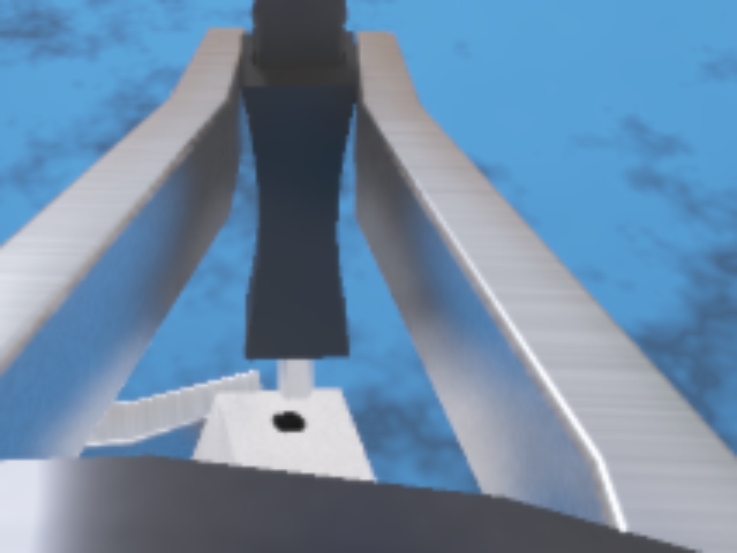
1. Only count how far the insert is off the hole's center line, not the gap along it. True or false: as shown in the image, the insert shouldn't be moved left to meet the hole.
True
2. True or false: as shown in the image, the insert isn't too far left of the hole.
False
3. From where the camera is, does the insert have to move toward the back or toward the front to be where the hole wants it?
back
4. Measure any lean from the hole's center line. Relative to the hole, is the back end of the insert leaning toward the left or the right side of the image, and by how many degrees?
Toward the left side, 15 degrees
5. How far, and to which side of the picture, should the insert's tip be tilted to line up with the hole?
15° to the left
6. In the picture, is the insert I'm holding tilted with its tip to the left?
No
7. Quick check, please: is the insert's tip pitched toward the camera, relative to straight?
No
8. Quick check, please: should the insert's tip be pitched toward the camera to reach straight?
Yes
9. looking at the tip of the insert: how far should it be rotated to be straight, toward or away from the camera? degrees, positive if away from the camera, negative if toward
-11°
